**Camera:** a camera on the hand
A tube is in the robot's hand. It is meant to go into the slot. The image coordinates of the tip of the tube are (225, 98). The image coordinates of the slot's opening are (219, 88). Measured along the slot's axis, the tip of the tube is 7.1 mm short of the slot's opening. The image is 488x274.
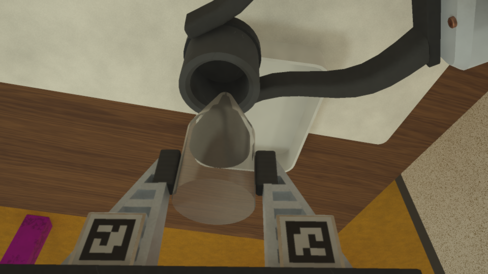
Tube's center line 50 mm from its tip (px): (215, 187)
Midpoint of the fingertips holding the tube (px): (218, 155)
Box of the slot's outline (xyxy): [189, 62, 249, 111]
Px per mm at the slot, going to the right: 2.1
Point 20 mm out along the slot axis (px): (216, 116)
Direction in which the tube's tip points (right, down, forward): [0.03, -0.71, 0.70]
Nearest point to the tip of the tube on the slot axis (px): (218, 98)
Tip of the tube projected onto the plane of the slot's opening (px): (225, 88)
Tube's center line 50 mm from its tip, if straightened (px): (218, 188)
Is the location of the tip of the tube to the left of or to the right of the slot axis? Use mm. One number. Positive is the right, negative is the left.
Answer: 3.1
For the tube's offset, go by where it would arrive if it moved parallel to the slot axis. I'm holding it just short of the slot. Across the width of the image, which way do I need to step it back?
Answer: To the left.
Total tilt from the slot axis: 1.1°
